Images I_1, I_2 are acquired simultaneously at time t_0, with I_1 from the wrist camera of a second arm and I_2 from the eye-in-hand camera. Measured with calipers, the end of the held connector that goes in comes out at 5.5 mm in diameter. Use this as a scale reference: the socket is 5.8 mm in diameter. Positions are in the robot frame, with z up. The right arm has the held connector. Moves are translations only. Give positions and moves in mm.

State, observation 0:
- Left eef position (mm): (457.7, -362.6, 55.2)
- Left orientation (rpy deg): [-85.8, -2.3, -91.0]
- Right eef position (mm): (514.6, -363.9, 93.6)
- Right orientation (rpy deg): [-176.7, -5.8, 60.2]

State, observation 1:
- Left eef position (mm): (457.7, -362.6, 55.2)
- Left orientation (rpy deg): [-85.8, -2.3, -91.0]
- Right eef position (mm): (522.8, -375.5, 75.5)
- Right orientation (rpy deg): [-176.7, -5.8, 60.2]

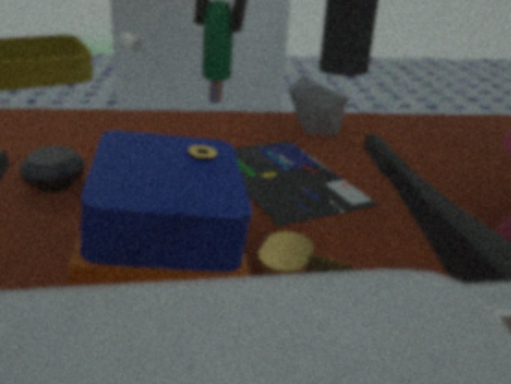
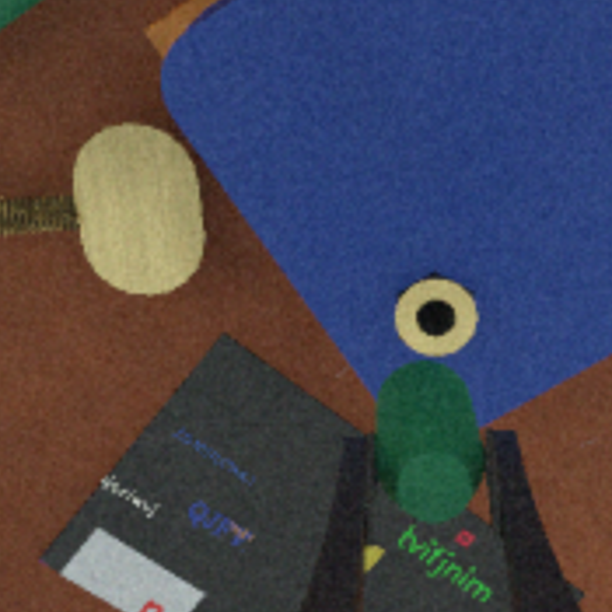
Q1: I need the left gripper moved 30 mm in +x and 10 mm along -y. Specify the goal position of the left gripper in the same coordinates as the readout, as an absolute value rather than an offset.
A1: (487.7, -372.6, 55.2)
